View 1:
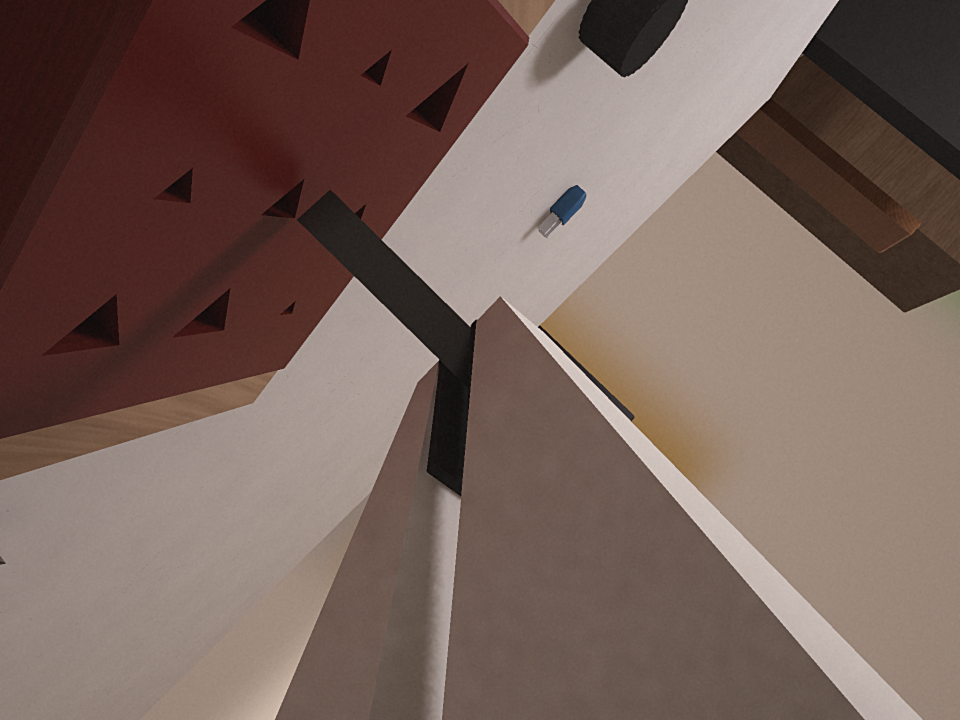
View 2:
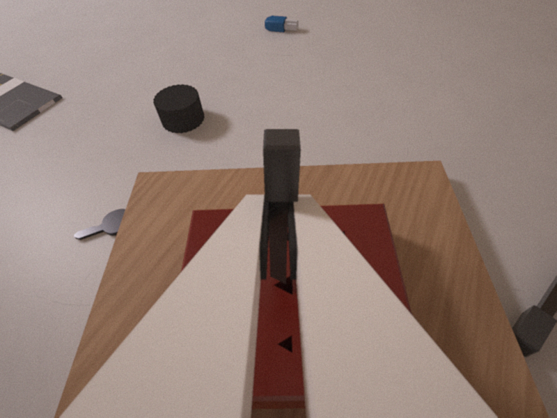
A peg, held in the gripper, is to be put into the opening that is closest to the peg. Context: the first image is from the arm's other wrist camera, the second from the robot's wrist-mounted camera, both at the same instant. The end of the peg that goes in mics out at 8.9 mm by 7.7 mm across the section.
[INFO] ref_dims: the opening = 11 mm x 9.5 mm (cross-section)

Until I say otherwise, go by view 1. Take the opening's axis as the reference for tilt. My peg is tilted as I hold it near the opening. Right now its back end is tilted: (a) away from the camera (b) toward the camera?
a
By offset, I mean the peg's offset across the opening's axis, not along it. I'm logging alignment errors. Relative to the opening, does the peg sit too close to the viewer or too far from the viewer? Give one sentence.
It sits too far from the viewer.
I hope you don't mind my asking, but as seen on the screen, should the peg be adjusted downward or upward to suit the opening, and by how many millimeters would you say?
Downward, 3 mm
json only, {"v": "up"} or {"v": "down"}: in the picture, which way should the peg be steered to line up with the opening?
{"v": "down"}
